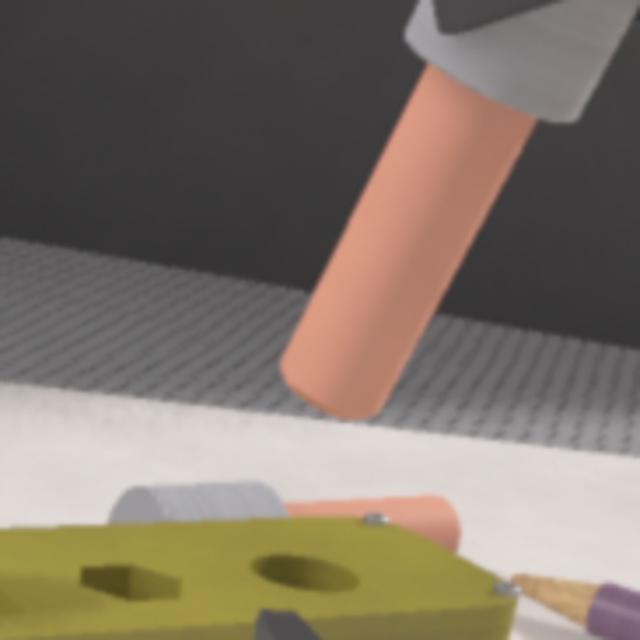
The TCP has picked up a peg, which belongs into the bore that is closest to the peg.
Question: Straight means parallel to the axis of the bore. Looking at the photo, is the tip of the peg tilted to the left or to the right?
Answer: To the left.
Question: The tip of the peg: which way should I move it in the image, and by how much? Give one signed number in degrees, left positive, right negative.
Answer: -17°
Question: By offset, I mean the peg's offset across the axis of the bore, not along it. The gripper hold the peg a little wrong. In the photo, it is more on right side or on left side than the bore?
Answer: Left side
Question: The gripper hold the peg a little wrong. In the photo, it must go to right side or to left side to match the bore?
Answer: Right side
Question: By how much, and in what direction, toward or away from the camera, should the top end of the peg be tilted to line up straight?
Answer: 9° away from the camera
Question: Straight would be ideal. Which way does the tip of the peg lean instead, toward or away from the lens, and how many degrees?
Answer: Away from the lens, 9°
